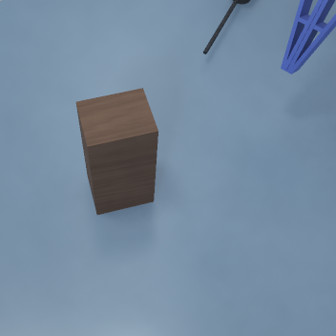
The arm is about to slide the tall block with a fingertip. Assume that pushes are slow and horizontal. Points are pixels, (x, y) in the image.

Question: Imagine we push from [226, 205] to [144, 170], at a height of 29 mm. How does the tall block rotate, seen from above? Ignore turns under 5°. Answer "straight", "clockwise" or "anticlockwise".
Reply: straight
